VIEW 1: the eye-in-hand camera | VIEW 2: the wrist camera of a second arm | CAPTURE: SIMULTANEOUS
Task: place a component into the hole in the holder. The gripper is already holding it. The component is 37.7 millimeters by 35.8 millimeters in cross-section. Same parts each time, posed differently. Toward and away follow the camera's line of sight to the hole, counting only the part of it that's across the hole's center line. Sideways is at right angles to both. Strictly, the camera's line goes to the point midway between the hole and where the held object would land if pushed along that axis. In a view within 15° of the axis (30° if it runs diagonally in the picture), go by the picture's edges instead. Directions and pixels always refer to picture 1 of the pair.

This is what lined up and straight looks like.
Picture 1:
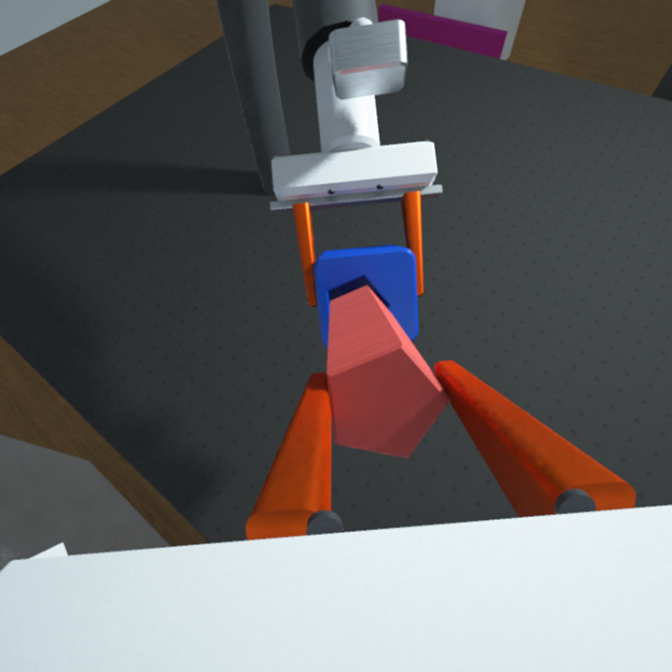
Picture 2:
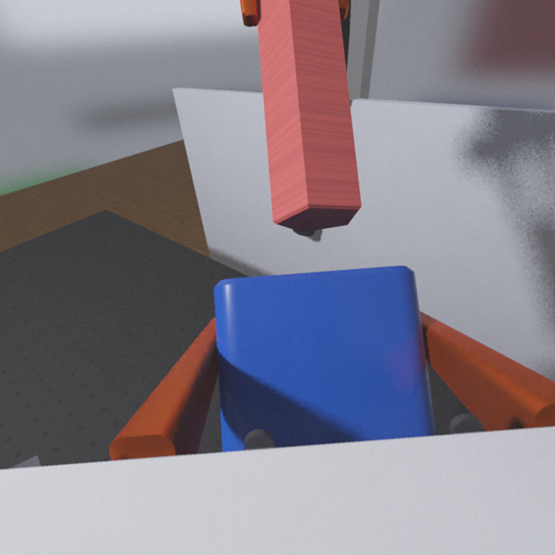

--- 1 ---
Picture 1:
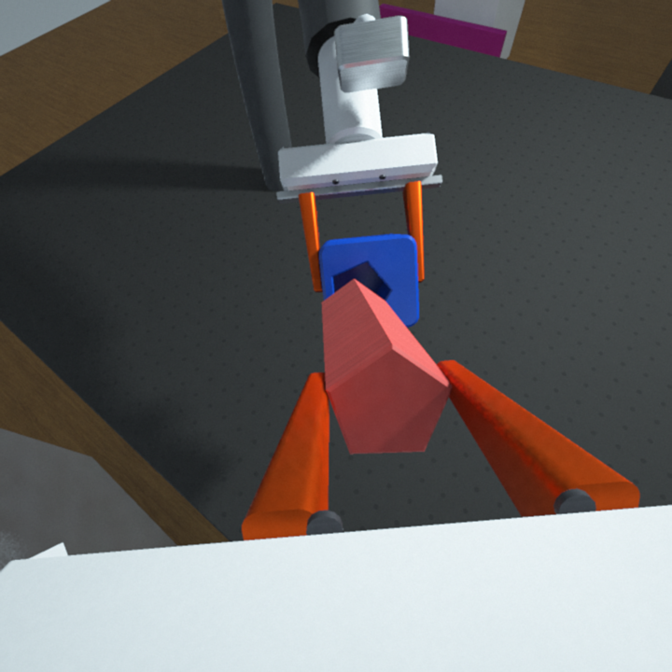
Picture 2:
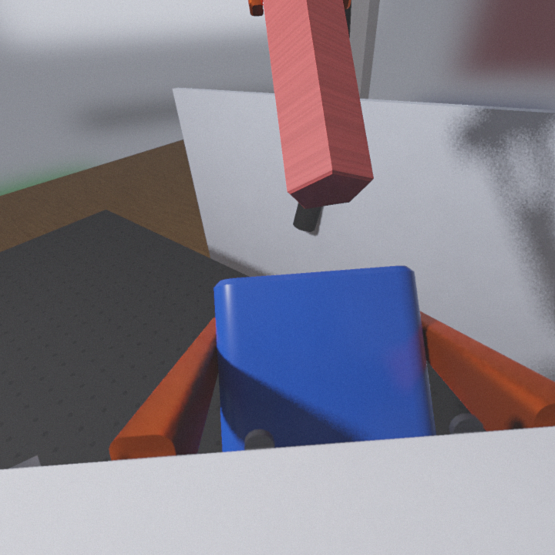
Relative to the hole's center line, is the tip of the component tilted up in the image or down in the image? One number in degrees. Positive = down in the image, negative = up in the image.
-2
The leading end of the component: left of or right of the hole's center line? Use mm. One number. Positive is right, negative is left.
-6
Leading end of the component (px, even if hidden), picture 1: (353, 311)

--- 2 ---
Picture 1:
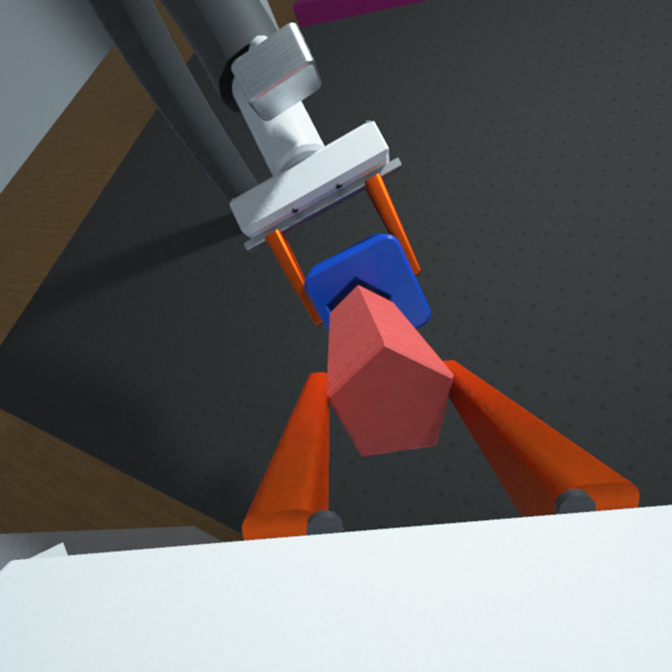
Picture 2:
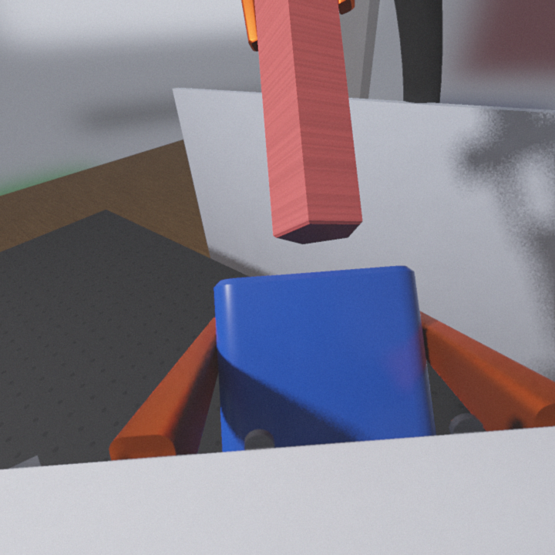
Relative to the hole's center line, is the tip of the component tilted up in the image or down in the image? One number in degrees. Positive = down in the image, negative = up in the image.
0
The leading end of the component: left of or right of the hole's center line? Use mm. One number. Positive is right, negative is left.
0
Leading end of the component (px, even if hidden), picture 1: (362, 317)

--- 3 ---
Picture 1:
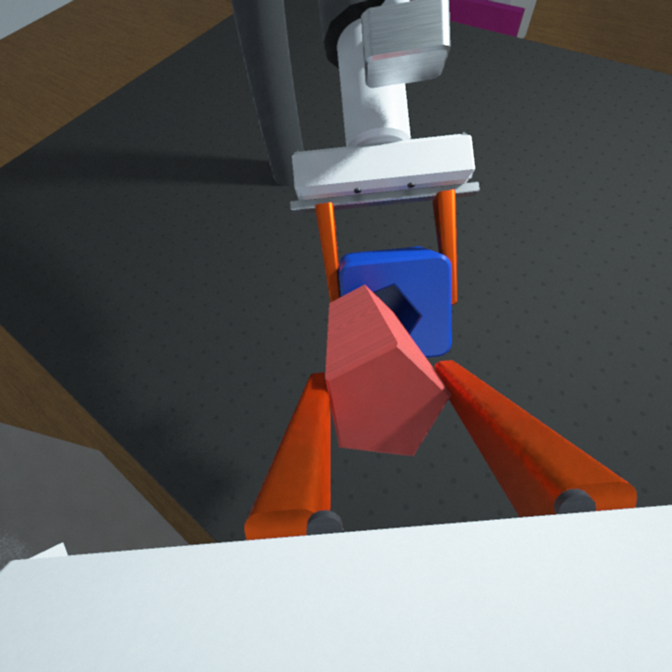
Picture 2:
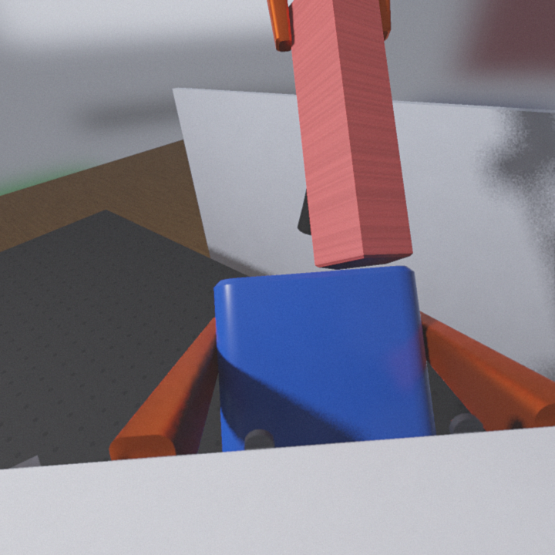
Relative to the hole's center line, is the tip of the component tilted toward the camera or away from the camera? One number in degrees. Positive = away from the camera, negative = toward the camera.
2
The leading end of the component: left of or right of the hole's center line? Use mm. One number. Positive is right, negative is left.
-14
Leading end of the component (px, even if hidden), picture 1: (359, 317)

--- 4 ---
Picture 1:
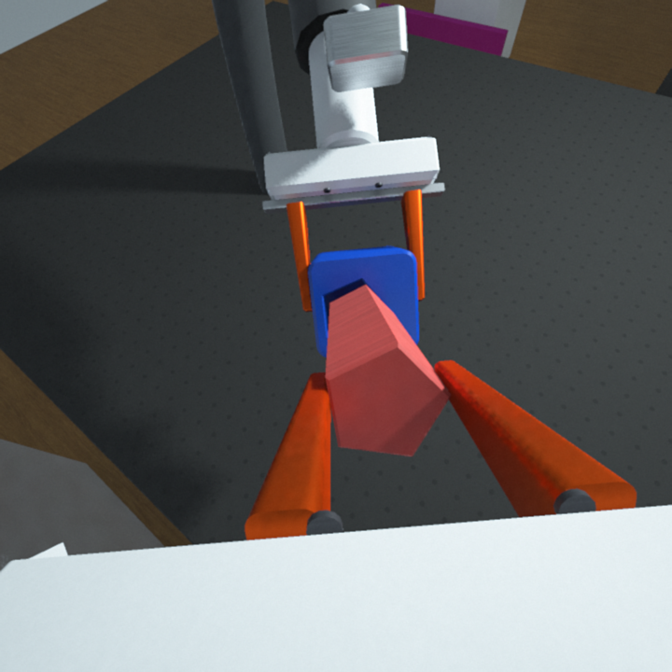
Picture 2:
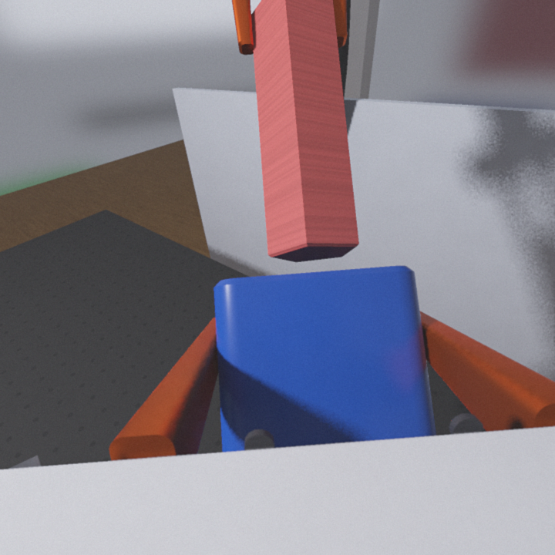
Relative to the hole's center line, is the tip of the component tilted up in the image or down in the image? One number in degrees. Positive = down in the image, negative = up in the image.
0
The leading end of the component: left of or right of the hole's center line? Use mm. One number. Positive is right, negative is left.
3
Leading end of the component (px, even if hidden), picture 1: (359, 317)

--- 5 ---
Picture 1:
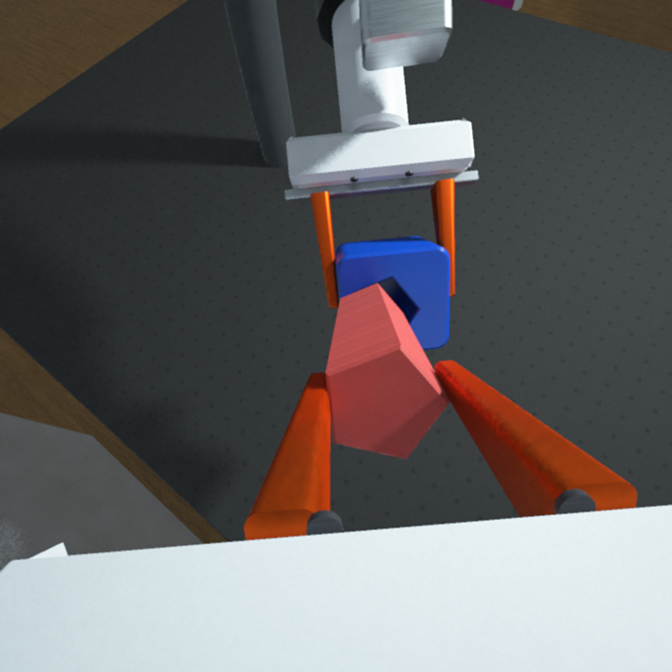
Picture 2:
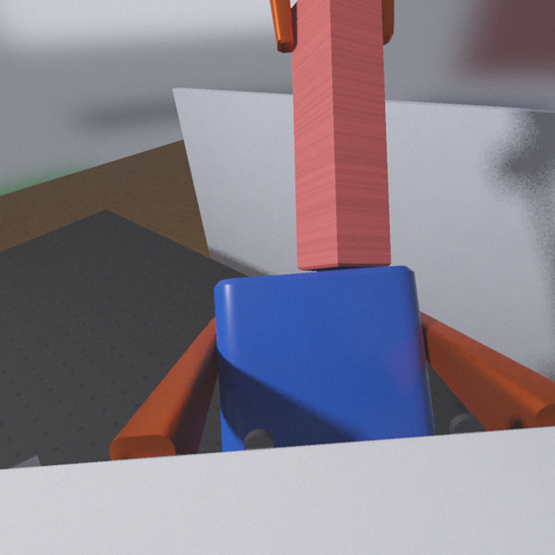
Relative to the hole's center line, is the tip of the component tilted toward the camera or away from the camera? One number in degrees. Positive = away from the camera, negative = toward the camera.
5
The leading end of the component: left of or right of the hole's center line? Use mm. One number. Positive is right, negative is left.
-8
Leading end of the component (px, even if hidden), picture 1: (368, 315)
